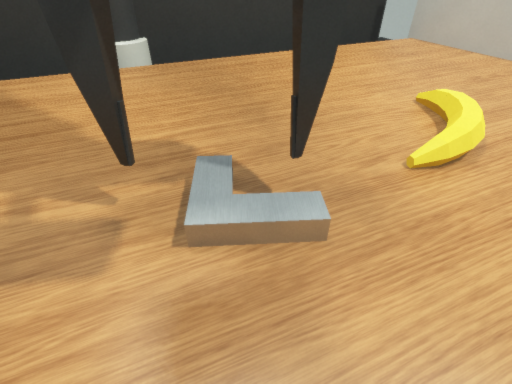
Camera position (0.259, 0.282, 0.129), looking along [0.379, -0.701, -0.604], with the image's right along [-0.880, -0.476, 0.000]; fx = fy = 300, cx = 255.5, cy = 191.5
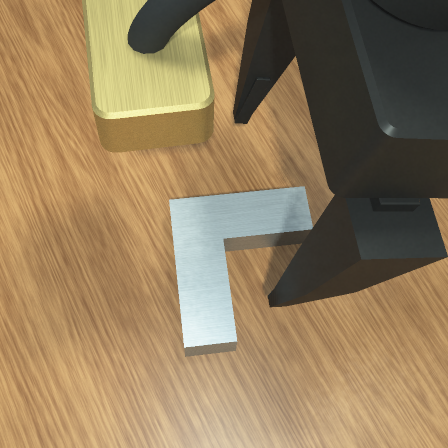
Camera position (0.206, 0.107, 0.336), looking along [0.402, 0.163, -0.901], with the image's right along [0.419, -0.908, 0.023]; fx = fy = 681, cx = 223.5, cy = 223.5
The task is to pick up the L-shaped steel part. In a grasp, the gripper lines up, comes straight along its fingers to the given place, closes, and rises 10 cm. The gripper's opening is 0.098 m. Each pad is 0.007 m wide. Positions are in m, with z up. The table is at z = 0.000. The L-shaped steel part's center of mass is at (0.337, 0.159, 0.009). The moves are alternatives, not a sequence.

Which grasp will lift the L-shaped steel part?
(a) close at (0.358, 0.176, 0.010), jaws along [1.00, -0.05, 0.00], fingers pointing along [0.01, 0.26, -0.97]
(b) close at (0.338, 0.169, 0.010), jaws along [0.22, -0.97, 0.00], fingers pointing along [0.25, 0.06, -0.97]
(b)

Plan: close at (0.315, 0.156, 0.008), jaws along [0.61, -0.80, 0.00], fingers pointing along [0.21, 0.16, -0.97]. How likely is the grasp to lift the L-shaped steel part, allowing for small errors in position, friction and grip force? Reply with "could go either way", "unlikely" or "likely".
likely

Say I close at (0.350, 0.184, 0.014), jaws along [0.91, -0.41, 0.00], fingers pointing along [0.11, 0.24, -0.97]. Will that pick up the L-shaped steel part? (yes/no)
no

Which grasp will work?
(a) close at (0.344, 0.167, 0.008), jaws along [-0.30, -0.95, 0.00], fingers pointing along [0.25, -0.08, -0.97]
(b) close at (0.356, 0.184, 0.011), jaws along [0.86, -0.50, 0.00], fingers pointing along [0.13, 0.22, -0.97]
(a)

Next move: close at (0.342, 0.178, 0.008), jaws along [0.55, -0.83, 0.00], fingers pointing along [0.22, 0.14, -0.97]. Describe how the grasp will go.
A finger hits the L-shaped steel part on the way in.

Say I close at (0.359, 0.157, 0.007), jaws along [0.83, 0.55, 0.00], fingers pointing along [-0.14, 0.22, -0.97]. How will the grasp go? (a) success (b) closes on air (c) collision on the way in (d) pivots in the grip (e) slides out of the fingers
a

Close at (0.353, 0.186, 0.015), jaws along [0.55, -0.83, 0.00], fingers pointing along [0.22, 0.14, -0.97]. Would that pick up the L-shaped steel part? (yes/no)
no

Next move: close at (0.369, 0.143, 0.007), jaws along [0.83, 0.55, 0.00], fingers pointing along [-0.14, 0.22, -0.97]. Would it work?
Yes

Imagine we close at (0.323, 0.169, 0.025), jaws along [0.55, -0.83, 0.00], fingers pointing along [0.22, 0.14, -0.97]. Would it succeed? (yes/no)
no

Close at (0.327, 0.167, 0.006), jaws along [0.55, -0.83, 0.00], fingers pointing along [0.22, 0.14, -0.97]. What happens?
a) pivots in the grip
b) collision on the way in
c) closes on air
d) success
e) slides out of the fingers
d
